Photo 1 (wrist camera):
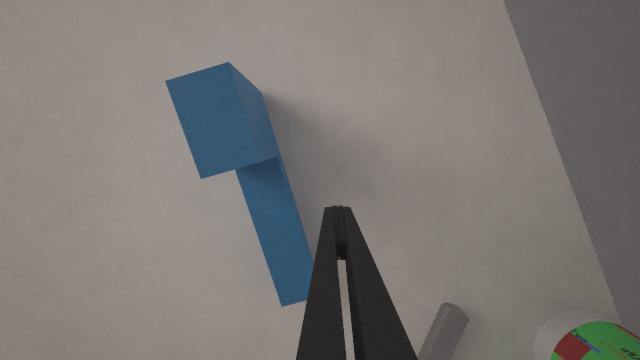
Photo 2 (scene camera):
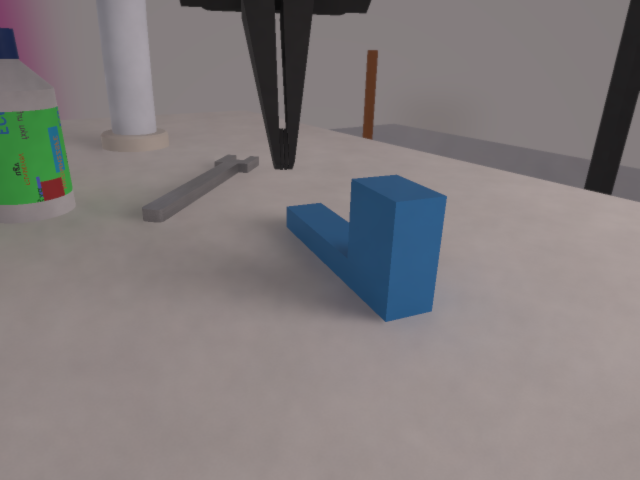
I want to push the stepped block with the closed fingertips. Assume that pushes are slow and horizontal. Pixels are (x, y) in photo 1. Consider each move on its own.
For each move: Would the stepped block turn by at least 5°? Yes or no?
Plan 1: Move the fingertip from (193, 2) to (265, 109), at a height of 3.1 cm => Yes
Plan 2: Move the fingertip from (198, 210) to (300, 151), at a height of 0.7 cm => Yes
